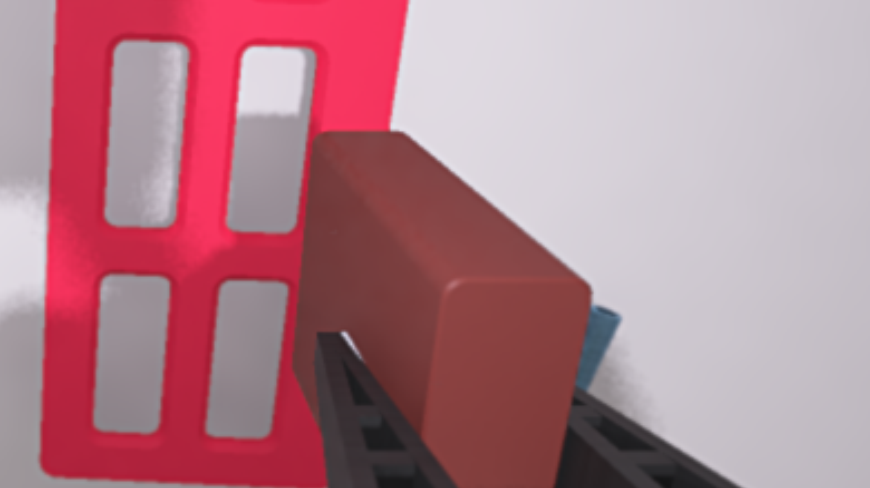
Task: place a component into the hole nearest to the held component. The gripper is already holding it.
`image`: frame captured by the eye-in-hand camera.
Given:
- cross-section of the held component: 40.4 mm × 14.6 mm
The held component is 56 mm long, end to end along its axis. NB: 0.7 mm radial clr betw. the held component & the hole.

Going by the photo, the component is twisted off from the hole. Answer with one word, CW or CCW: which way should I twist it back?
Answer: CW
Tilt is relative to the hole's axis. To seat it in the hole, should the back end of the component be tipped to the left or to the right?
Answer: left
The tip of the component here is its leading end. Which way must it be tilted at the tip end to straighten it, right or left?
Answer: right
